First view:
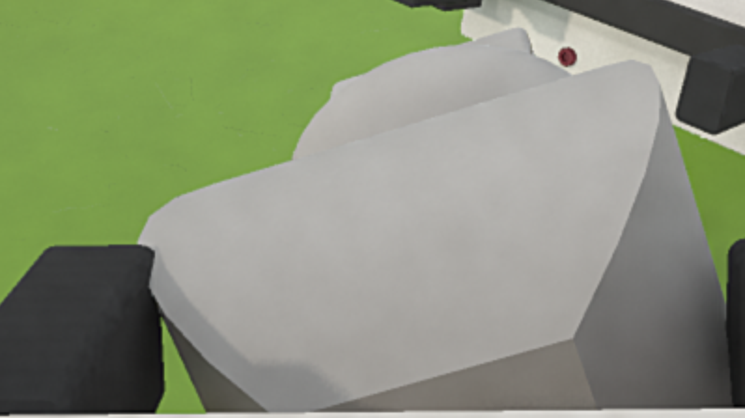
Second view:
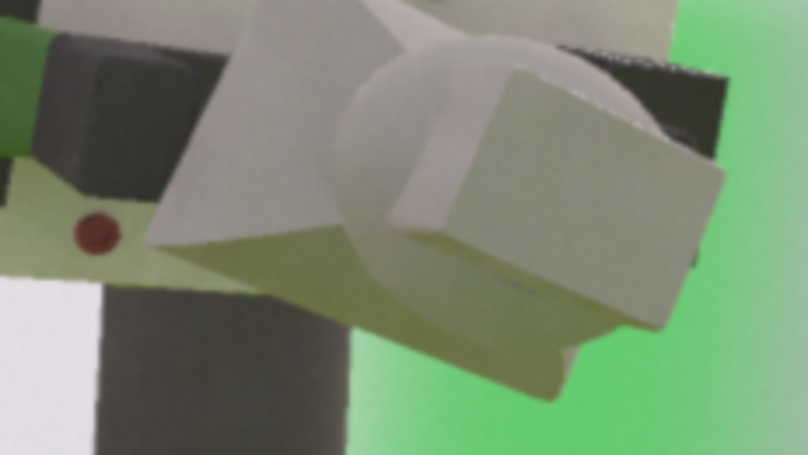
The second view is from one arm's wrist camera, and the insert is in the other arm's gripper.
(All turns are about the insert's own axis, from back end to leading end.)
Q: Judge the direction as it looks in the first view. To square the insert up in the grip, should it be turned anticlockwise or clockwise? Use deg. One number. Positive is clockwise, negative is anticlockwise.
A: 18
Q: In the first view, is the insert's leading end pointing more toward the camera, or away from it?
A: Away
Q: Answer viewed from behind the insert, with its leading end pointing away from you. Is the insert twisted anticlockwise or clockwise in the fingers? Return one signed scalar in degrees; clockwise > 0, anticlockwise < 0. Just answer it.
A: -18
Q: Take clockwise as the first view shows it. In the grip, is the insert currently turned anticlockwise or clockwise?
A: Anticlockwise
